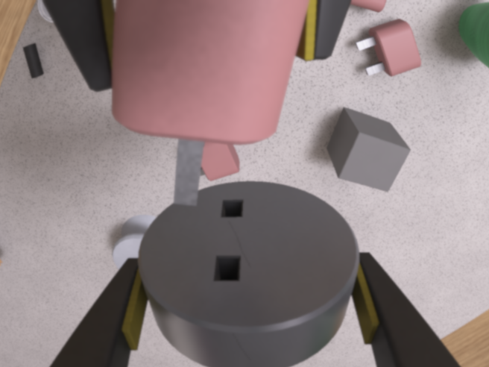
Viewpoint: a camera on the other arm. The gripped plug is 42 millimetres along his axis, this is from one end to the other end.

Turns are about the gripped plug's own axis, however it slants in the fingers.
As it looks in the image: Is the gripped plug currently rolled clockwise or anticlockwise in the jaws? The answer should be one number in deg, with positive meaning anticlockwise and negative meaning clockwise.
-19.0
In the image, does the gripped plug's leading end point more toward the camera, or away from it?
Away
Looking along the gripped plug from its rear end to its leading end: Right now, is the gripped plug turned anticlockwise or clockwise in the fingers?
Clockwise
